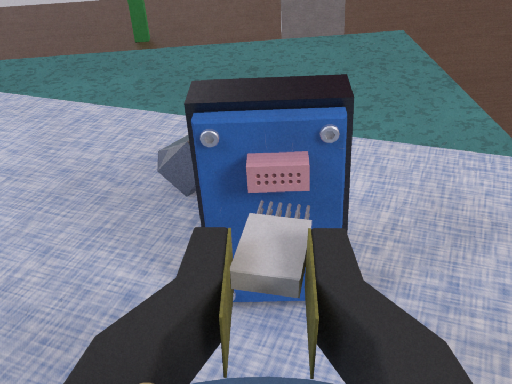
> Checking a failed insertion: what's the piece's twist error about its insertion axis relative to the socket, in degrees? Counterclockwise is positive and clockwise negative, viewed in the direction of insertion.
-3°
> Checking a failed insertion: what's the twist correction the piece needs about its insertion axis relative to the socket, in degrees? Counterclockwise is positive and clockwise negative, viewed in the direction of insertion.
3°
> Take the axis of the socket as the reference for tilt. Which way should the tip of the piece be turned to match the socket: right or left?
Left
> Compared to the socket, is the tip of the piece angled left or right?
Right.
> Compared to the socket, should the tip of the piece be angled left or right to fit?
Left.
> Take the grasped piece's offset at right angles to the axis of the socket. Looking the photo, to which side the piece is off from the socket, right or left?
Right
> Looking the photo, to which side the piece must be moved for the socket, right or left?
Left
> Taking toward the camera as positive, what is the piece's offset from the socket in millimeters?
6 mm
